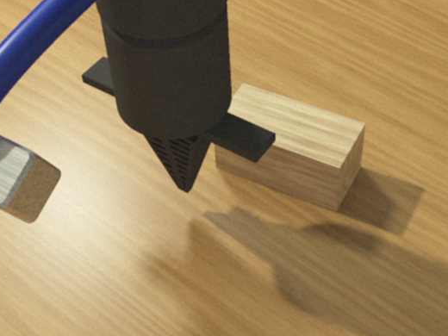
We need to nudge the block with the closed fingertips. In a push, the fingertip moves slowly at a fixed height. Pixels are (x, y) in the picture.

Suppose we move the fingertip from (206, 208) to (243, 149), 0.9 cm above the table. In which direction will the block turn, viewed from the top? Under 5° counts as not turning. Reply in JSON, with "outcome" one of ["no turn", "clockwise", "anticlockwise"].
{"outcome": "clockwise"}
